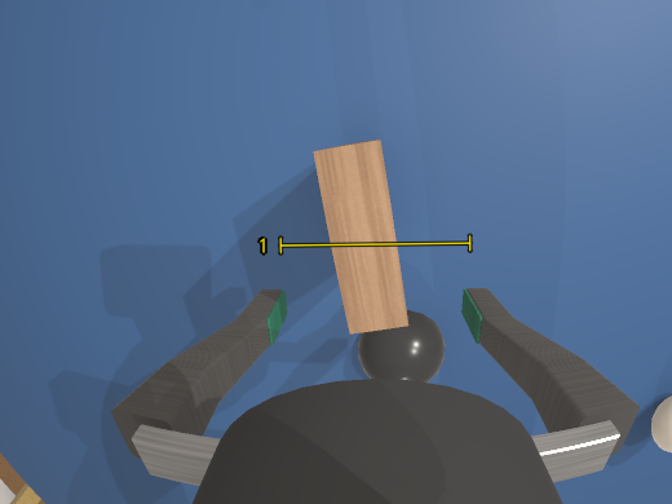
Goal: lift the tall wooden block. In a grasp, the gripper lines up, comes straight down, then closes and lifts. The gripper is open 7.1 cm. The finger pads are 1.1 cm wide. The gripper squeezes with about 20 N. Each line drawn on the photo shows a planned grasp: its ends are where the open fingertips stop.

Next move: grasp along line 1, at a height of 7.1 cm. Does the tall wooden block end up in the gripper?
Yes
